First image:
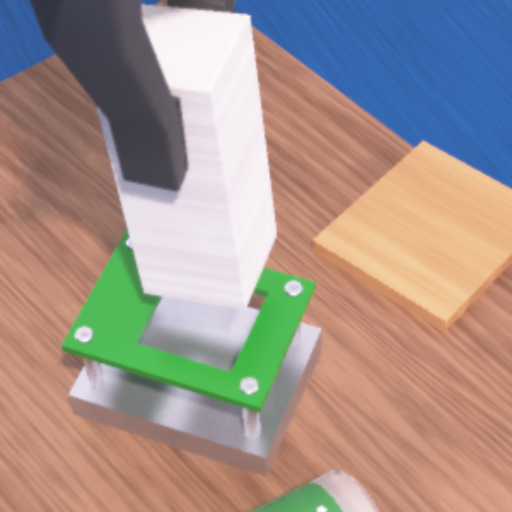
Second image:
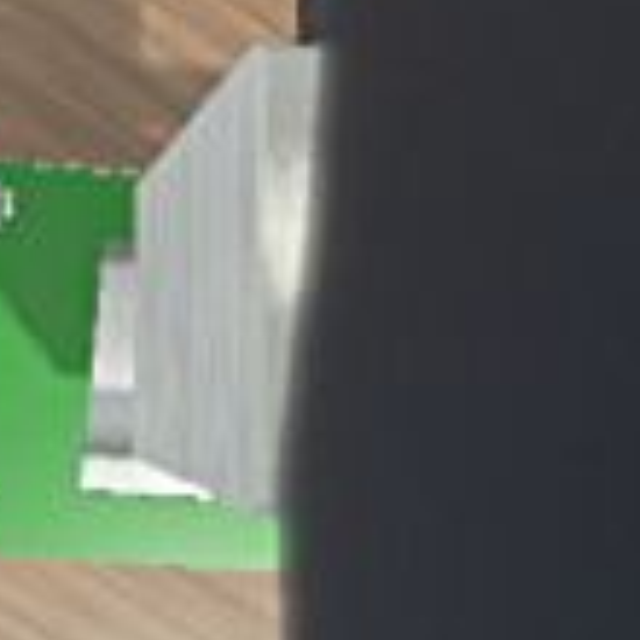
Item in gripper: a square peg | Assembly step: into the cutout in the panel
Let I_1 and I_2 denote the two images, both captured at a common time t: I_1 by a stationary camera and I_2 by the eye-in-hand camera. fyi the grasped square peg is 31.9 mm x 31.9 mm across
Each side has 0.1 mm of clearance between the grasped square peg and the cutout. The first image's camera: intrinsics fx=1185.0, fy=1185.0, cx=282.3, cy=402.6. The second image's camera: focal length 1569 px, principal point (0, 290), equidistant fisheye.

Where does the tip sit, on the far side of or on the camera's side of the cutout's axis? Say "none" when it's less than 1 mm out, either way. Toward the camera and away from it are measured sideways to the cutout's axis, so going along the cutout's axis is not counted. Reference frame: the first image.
Far side
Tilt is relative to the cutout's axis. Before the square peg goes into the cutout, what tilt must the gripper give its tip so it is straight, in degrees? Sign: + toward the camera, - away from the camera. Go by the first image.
-7°
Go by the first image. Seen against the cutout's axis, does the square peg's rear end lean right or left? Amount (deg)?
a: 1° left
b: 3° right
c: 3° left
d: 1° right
c
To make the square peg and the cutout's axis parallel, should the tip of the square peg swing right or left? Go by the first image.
Left
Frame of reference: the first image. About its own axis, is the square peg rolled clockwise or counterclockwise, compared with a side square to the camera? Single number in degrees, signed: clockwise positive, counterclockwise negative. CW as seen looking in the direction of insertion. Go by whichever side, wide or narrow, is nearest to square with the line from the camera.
26
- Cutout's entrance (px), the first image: (202, 316)
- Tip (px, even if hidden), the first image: (211, 264)
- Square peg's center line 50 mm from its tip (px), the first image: (187, 134)
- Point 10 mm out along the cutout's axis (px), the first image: (199, 297)
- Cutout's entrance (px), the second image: (215, 376)
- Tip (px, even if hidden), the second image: (268, 324)
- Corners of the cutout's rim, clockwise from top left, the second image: (105, 239), (345, 263), (320, 506), (80, 492)
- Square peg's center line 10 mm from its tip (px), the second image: (285, 320)
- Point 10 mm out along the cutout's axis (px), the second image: (236, 384)
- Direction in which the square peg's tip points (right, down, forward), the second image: [-0.02, 0.06, 1.00]
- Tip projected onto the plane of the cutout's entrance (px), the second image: (230, 316)
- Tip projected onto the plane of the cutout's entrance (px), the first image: (215, 298)
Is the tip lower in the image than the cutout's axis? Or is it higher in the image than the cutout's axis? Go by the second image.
Higher
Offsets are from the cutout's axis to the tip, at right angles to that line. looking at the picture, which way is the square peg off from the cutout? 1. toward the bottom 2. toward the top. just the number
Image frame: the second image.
2
